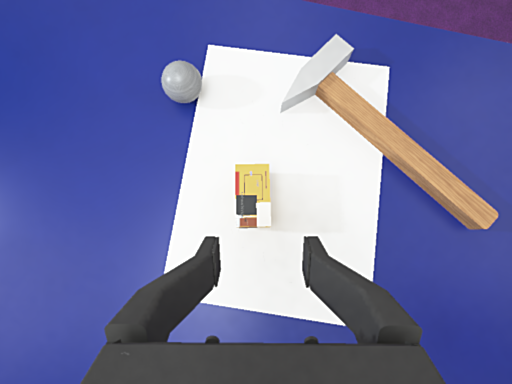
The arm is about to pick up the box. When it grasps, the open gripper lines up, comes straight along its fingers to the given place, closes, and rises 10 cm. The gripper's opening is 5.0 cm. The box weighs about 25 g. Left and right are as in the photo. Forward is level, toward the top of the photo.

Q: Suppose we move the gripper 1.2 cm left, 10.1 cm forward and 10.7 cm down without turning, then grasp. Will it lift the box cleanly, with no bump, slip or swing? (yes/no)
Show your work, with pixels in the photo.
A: Open fingertips: [226, 149] and [273, 149]
Their height above the table: 4.6 cm
Way in: clear.
Between the pads: nothing. They close 0.2 cm to the side of it.
Answer: no

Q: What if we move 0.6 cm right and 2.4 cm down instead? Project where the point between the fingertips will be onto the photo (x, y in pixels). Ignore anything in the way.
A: [269, 251]

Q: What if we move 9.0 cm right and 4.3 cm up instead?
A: [460, 258]
